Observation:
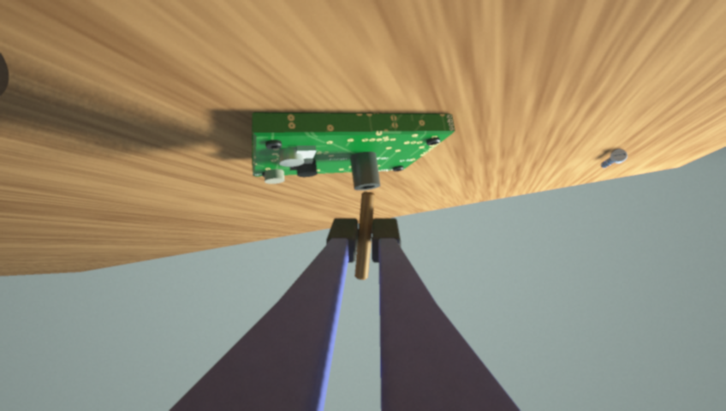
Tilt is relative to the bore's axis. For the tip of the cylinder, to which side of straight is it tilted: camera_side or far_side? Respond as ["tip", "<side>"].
["tip", "camera_side"]

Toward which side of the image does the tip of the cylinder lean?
Right

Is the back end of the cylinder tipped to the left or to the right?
left

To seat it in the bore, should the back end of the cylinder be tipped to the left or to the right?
right
